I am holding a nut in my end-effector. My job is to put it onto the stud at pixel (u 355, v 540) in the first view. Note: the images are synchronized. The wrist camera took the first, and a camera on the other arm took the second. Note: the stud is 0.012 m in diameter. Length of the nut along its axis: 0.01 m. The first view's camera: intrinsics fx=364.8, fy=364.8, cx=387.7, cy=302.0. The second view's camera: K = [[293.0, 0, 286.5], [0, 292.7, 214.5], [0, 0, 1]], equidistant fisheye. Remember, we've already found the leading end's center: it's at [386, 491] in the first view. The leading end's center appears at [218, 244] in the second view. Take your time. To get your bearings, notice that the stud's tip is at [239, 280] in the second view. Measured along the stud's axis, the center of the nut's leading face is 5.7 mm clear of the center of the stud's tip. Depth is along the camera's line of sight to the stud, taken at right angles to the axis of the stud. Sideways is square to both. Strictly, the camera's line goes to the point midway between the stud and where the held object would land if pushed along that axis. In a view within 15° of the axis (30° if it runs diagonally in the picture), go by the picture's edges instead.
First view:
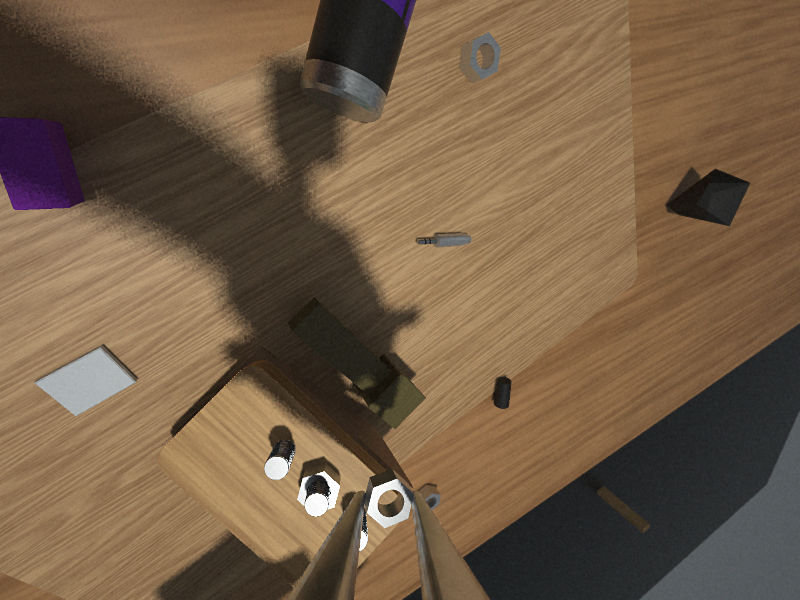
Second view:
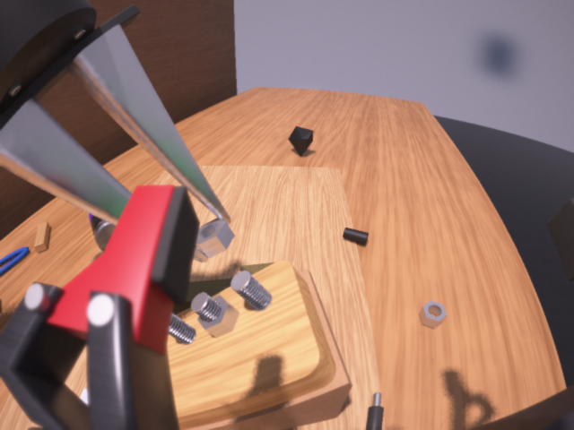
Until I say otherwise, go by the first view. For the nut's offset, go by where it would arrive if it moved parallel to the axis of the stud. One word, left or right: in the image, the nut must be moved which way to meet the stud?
left
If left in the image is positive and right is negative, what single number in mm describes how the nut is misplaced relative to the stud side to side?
-16.3 mm
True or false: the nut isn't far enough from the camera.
True
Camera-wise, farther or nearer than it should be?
Nearer
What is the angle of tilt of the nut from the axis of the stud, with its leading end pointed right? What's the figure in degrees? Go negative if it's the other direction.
-7
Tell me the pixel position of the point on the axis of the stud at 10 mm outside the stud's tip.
[356, 555]
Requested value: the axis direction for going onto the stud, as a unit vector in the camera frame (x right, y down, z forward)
[-0.10, -0.01, 1.00]
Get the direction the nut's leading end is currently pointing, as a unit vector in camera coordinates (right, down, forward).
[-0.22, -0.01, 0.98]
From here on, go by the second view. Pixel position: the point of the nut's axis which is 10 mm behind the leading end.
[208, 230]
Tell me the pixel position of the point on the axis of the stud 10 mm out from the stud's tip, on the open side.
[227, 268]
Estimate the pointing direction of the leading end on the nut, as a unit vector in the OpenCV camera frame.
[0.41, 0.76, 0.51]
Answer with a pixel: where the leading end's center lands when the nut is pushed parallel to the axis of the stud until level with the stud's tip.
[224, 250]
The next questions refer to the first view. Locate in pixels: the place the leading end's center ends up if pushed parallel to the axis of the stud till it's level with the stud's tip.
[385, 485]
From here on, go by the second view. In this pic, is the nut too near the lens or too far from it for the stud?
Too far
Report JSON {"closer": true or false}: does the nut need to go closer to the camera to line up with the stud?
{"closer": true}
